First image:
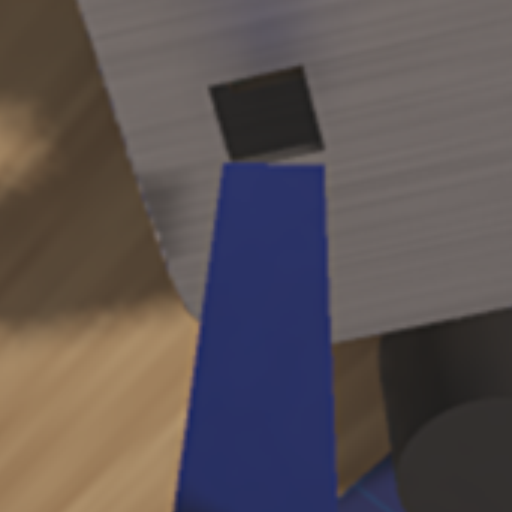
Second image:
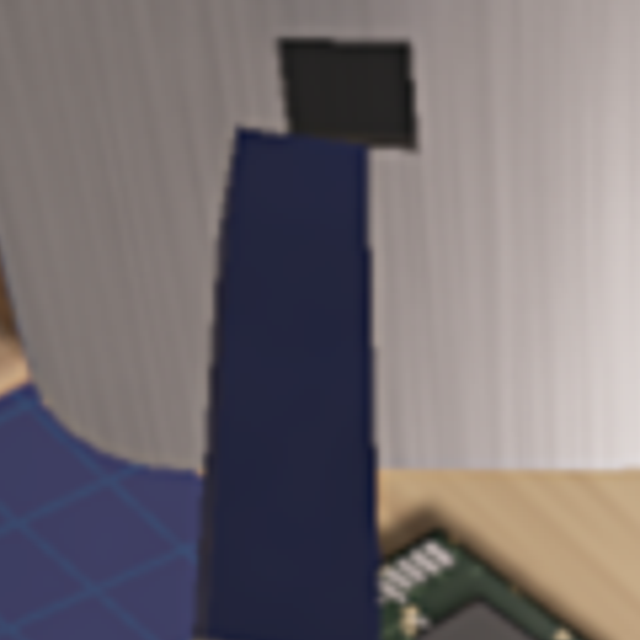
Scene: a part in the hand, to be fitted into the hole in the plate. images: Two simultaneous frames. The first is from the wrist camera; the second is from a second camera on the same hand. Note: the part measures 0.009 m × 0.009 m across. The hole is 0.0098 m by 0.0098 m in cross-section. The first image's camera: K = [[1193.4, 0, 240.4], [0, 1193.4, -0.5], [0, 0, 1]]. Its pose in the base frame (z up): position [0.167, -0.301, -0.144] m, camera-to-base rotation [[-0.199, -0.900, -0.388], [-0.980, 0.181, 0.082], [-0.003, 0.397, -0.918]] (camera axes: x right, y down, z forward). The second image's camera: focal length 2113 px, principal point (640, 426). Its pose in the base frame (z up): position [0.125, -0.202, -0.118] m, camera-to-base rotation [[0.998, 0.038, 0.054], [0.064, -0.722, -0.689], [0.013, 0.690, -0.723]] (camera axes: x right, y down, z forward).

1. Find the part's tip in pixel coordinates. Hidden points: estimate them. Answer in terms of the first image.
(273, 206)
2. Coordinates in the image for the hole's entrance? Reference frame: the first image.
(265, 119)
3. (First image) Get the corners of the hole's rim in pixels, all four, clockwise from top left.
(203, 87), (302, 64), (325, 150), (229, 172)
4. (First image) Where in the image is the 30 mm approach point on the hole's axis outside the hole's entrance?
(271, 316)
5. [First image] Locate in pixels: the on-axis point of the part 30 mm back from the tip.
(262, 422)
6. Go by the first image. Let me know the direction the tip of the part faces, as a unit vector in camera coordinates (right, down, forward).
[0.05, -0.31, 0.95]
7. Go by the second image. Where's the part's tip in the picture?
(292, 185)
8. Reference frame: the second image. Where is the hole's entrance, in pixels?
(348, 95)
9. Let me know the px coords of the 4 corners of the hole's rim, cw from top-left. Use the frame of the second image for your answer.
(273, 38), (411, 38), (420, 150), (288, 150)
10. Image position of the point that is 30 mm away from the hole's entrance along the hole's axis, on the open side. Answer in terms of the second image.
(306, 373)
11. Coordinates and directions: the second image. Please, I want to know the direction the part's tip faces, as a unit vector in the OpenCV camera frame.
[-0.11, -0.67, 0.73]
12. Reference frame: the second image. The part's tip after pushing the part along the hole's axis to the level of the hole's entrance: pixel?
(308, 93)
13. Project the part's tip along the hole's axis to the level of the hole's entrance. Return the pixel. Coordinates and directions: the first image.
(270, 144)
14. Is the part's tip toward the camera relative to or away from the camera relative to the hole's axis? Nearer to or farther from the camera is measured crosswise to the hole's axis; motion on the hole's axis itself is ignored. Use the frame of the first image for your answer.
away
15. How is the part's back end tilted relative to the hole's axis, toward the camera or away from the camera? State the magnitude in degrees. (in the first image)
toward, 5°
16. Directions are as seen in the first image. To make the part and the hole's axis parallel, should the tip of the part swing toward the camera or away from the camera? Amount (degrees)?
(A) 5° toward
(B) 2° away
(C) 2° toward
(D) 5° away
A
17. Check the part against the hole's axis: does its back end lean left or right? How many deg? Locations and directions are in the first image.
left, 2°
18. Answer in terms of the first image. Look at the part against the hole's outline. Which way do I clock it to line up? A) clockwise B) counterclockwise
B
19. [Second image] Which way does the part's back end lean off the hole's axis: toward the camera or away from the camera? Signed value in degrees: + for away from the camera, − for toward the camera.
-3
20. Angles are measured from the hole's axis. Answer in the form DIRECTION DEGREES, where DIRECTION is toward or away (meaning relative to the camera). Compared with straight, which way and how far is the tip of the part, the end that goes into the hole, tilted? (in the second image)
away 3
